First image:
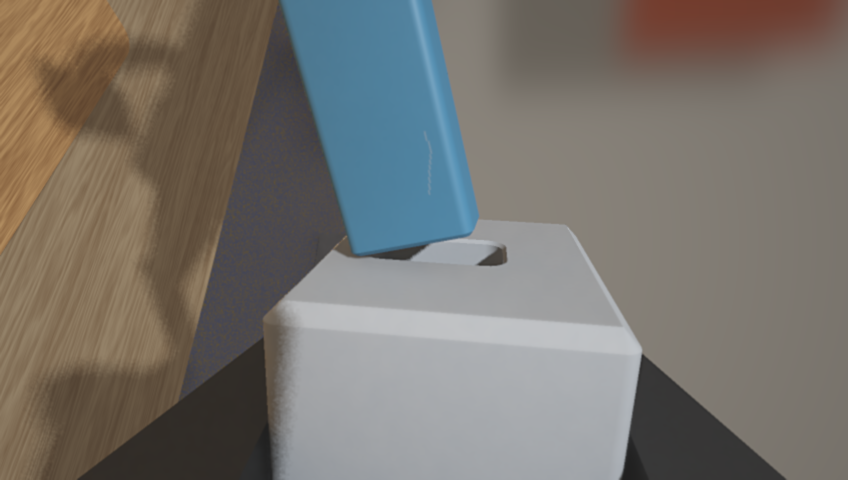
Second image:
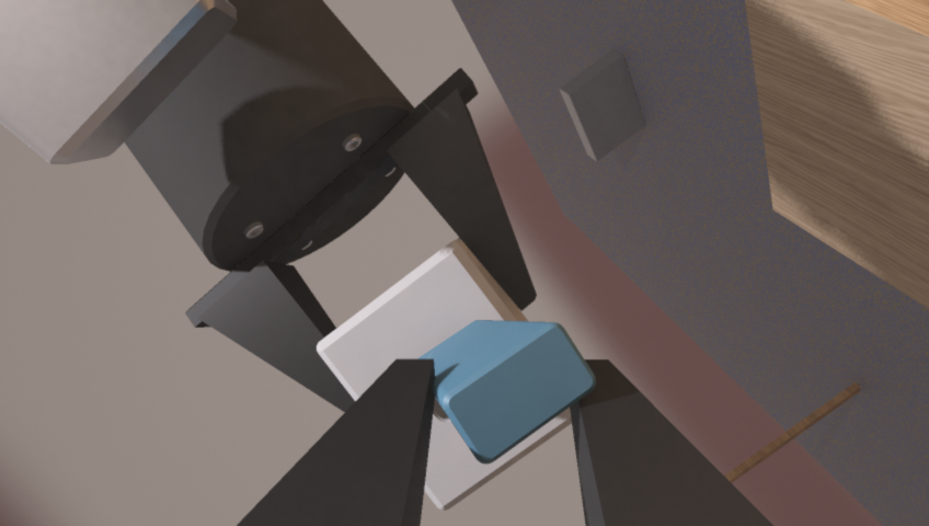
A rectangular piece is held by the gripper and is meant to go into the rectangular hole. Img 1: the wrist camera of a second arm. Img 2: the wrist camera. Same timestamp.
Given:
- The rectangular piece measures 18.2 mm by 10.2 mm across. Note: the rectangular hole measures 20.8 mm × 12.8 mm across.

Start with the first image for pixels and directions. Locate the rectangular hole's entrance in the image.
(436, 249)
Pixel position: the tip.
(417, 237)
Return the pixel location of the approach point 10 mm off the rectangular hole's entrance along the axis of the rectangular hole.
(439, 186)
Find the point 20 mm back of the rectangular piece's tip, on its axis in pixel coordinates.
(382, 101)
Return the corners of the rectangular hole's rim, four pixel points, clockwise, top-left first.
(379, 234), (502, 242), (504, 266), (362, 256)
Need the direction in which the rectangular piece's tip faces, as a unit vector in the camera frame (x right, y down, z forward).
[0.24, 0.94, 0.25]
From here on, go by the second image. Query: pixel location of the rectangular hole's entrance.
(463, 377)
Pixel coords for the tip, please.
(458, 358)
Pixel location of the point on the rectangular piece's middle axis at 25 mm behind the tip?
(476, 367)
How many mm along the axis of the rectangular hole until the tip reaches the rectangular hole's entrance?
3.0 mm
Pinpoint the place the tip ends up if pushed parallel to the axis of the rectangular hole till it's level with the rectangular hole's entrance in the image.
(459, 354)
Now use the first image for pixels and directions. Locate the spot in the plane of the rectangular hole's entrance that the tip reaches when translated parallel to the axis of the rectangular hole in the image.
(416, 257)
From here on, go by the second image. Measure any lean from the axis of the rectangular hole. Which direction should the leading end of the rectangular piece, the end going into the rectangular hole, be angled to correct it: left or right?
right
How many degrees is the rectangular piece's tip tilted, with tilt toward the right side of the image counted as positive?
-9°
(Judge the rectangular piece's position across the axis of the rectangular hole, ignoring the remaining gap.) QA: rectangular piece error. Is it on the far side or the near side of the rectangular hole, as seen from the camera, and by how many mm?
Near side, 5.0 mm
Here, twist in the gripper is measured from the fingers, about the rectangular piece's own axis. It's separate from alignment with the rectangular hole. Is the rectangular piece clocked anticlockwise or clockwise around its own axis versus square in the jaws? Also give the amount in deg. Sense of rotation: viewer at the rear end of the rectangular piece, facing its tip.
33° anticlockwise
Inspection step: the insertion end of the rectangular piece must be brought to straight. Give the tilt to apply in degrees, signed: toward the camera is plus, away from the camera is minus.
13°
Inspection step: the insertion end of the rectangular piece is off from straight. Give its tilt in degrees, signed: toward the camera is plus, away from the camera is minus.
-13°
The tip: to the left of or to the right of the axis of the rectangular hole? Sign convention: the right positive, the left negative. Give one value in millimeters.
-2.2
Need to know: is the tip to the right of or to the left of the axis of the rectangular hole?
left
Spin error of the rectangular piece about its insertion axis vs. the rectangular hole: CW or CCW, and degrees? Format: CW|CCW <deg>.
CW 4
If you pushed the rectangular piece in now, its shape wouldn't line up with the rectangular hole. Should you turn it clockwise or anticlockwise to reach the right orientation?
Turn it anticlockwise.
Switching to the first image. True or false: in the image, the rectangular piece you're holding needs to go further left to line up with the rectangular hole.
False
